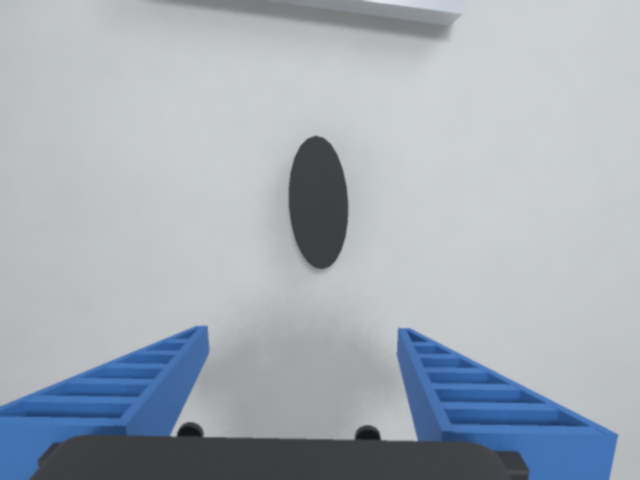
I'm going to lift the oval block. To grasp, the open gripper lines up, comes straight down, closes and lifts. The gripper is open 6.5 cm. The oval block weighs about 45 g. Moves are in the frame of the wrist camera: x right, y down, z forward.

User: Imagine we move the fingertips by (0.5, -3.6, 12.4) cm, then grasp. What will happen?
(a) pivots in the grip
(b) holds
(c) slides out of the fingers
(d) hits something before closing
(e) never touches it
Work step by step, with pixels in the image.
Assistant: Open fingertips: (267, 237) and (369, 237)
Their height above the table: 0.6 cm
Way in: clear.
The fingers overlap it by 1.7 cm from their tips.
Width at the pads: 3.1 cm
Once gripped, the pads press on it about 10° from head-on.
Weight: about 45 g
Center of mass: (319, 202), 2.4 cm horizontally from the middle of where it's gripped
The pads can hold that.
Answer: b
